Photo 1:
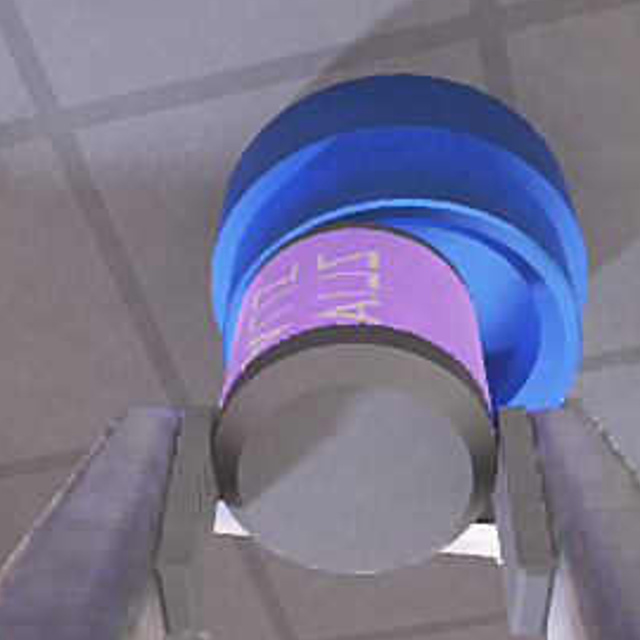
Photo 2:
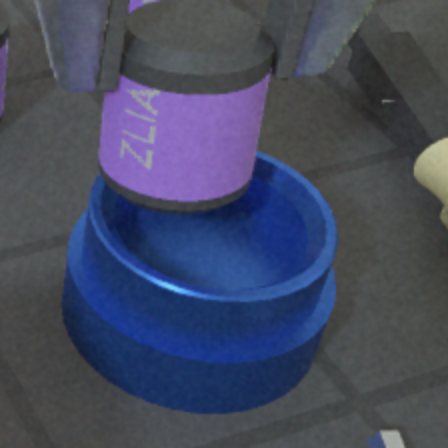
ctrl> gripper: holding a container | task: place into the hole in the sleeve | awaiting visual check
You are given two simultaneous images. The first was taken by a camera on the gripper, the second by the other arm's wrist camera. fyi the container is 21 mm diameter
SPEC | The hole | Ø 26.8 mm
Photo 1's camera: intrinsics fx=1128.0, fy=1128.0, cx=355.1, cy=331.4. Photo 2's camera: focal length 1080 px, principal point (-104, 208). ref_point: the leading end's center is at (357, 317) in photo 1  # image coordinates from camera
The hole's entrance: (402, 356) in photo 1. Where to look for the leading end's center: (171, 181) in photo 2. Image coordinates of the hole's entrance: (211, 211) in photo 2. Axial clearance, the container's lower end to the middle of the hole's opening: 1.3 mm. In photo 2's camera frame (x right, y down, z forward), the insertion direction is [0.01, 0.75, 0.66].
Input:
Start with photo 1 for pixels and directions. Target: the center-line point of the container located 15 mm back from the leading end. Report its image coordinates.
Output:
(355, 410)
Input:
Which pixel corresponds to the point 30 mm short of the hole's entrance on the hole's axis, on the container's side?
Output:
(415, 613)
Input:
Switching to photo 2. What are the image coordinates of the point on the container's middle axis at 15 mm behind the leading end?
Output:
(184, 87)
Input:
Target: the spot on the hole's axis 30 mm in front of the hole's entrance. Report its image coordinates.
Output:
(256, 26)
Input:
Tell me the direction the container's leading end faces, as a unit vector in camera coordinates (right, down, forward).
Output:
[0.03, 0.83, 0.56]
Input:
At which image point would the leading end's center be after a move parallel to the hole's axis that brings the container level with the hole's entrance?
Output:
(170, 188)
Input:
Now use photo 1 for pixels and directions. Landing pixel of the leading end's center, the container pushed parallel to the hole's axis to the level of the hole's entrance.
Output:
(357, 309)
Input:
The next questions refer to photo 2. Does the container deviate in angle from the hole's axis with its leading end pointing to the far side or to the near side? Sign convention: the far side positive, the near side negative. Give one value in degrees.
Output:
-6.7
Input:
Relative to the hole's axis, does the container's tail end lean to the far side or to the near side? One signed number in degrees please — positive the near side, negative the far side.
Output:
-6.7
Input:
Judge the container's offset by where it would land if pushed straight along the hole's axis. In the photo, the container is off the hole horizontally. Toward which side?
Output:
The left side
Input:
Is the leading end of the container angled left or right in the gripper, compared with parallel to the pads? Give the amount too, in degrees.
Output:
right, 0.4 degrees
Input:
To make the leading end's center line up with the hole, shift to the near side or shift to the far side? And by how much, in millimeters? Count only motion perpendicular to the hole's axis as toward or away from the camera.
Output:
near side, 3 mm
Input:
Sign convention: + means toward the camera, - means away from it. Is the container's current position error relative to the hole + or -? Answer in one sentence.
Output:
The error is -.
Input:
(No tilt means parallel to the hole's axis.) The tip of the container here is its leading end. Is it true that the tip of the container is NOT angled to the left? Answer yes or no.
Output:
yes
